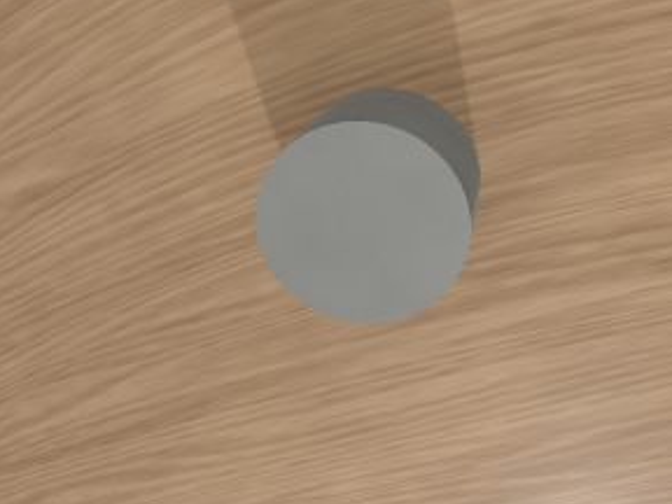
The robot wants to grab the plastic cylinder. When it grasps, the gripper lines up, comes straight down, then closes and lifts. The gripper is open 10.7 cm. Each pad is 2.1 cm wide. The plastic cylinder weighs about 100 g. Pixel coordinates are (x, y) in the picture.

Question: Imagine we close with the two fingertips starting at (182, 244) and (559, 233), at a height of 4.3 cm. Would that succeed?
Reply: No
